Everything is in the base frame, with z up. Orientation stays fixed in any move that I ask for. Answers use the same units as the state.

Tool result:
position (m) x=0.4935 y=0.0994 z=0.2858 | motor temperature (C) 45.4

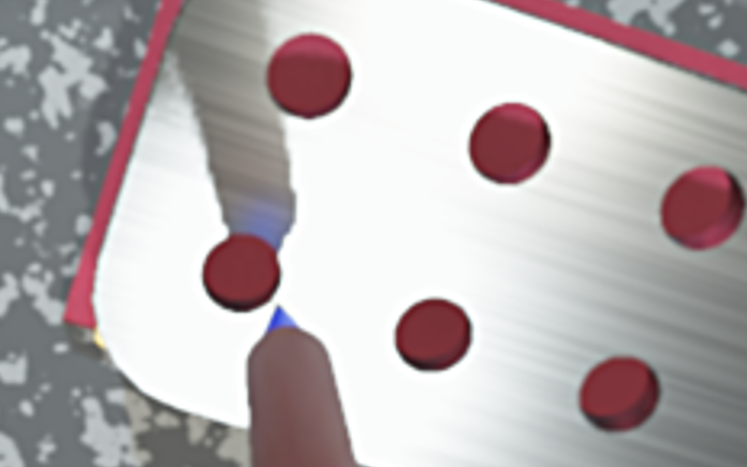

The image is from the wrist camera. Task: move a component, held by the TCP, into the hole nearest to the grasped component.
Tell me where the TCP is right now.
x=0.4935 y=0.0994 z=0.2858

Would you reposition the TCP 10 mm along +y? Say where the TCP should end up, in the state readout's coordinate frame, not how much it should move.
x=0.4935 y=0.1094 z=0.2858
